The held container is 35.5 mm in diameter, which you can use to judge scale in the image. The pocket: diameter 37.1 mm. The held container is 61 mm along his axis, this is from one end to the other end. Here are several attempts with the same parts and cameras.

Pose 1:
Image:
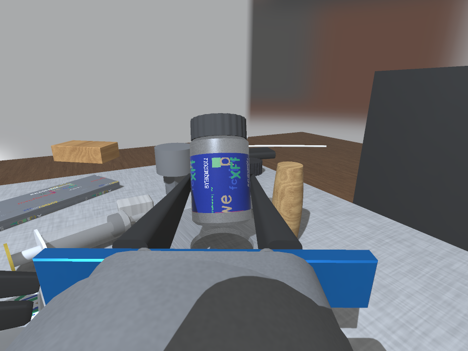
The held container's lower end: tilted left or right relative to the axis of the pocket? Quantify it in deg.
Right, 1.6°

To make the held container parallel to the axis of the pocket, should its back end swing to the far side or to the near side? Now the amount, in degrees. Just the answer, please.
Near side, 20.5°
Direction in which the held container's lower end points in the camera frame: [0.04, 1.00, -0.03]

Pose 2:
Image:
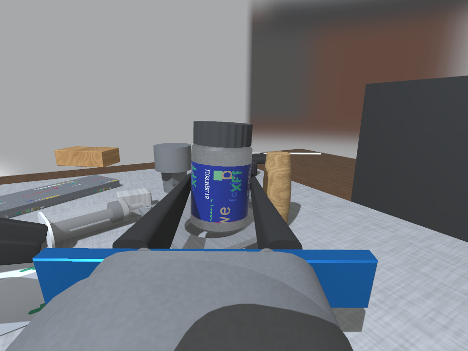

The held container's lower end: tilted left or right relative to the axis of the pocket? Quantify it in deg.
Left, 2.8°

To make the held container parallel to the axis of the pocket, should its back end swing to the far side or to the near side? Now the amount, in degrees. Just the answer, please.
Near side, 0.9°
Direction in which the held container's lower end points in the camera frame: [-0.05, 0.97, 0.23]

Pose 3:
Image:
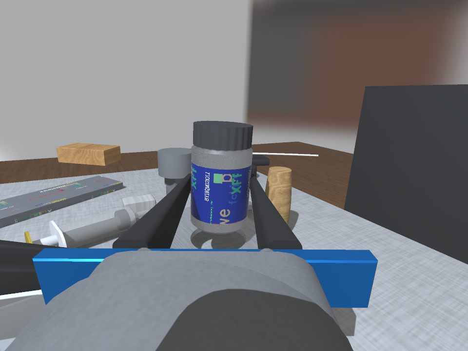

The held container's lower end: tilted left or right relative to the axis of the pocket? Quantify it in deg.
Left, 1.3°

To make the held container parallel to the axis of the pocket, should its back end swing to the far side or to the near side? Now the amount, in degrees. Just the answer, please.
Far side, 0.1°
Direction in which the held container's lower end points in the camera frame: [-0.06, 0.96, 0.29]

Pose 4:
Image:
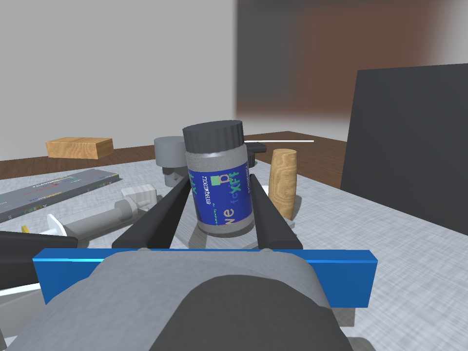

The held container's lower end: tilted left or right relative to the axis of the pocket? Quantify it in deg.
Right, 7.1°

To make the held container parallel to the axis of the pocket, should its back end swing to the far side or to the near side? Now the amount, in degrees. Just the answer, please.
Far side, 0.1°
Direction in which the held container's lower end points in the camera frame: [0.12, 0.94, 0.32]

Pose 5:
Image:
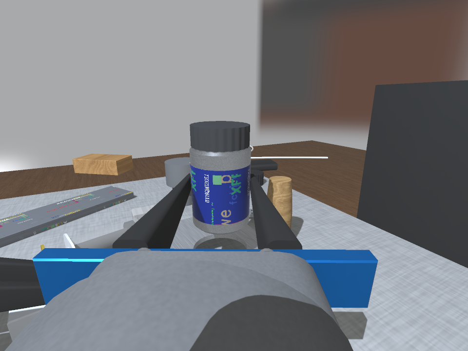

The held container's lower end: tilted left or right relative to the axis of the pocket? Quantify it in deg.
Left, 0.6°

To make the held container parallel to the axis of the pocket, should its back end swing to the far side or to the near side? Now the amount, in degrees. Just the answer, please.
Far side, 2.0°
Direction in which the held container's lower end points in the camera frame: [-0.01, 0.95, 0.32]

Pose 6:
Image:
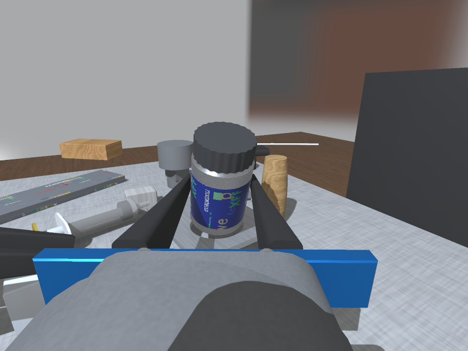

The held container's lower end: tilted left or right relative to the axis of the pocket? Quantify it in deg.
Left, 5.1°

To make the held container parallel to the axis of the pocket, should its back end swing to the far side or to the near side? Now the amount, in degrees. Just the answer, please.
Far side, 19.6°
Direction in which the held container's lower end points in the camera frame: [-0.12, 0.79, 0.61]
